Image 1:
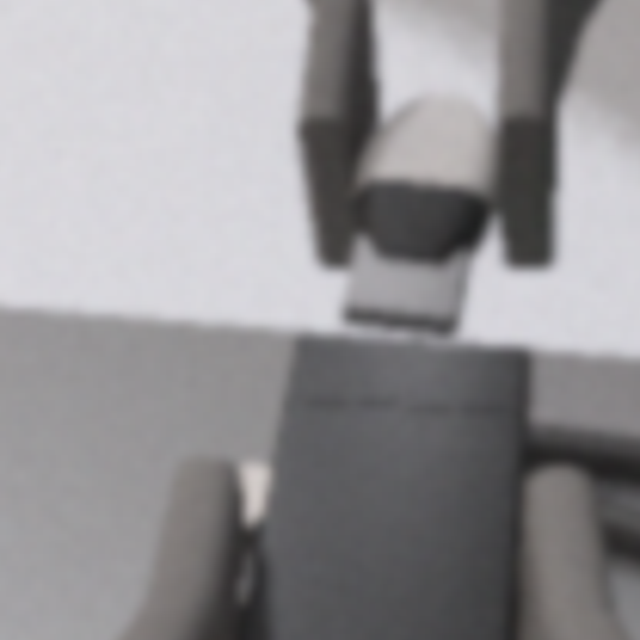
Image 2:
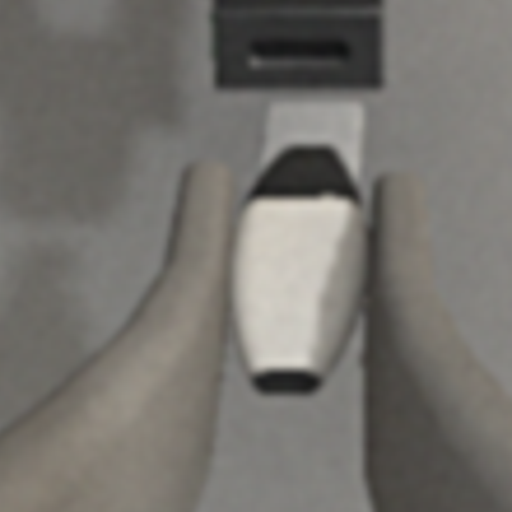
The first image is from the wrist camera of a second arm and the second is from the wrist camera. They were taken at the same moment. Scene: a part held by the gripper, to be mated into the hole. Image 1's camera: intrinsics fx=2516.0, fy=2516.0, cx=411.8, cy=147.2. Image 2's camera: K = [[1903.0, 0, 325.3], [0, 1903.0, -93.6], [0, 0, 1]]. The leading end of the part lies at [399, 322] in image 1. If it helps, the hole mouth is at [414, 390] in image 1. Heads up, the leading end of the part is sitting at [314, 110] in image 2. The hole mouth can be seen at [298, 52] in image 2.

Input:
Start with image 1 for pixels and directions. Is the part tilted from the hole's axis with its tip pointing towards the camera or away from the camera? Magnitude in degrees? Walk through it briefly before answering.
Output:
Tip at [399, 322]
20 mm back along its center line: [431, 173]
If it were straight, that would be at [422, 160]
The difference has a component of 11.1 px away from the camera
At about 11.55 px/mm, that's 11.1 / 11.55 = 1.0 mm
Its tail end leans asin(1.0 / 20) = 3° that way, so its tip points towards the camera
=> towards, 3 degrees

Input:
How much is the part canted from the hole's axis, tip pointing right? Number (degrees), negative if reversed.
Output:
-2

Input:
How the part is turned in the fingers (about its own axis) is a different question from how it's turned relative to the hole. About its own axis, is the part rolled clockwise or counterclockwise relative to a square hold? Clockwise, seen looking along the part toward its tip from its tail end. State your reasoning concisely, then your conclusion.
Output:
Across its tip, its midline runs from [342, 315] to [456, 329]
Square in the fingers, that would run from [342, 320] to [456, 323]
So it's rolled about 7° counterclockwise
=> counterclockwise

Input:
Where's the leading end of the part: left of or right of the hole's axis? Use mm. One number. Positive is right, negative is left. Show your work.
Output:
Tip at [399, 322], hole at [414, 390]
Gap along the axis ≈ 7.8 mm
Pushed straight in, it lands at [389, 393]
Its miss has a component of 24.2 px left
Scale that way ≈ 15.78 px/mm
Offset = 24.2 / 15.78 = 1.5 mm
=> -1.5

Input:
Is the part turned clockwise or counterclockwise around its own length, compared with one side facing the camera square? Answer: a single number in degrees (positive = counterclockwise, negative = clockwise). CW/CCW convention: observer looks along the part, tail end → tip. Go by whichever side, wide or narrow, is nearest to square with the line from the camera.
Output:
-6
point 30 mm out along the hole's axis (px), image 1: [445, 140]
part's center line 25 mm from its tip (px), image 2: [291, 331]
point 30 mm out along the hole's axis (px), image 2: [283, 287]
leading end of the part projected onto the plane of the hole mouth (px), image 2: [316, 56]
